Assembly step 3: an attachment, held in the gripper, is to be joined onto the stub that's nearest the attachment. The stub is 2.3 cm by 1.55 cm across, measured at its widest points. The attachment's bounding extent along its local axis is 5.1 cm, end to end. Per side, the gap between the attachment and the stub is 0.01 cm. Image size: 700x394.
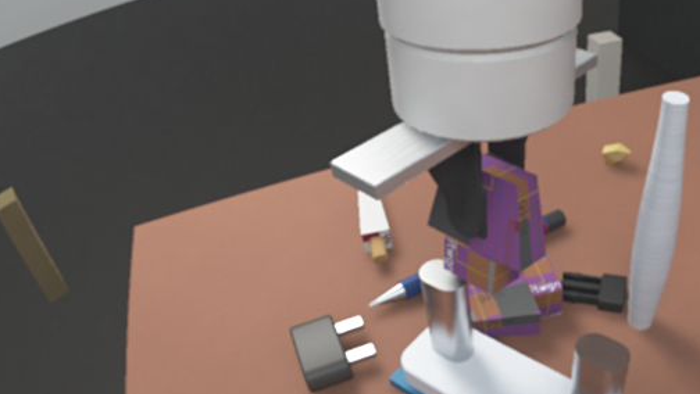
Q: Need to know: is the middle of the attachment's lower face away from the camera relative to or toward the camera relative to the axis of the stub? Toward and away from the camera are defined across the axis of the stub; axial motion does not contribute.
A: toward
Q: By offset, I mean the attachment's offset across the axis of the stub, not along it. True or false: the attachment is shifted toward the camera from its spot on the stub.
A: True
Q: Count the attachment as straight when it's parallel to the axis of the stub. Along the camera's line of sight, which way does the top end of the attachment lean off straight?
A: Away from the camera
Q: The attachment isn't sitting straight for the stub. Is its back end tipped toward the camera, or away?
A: Away
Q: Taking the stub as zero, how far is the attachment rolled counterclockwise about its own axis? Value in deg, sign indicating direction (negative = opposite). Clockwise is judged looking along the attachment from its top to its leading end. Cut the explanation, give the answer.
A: -4.6
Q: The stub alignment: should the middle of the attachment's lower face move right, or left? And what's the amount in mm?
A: left, 17 mm
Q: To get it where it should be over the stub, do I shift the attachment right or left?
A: left
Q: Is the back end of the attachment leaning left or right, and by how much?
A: Right, 7.3°
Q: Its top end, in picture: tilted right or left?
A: right
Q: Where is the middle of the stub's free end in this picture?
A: (443, 274)
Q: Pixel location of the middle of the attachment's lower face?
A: (482, 272)
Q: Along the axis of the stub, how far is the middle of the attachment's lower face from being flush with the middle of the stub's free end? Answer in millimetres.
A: 3 mm
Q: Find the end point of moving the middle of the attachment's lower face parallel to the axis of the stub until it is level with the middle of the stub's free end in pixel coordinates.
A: (482, 276)
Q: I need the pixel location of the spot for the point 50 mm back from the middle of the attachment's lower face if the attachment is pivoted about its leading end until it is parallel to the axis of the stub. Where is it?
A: (475, 178)
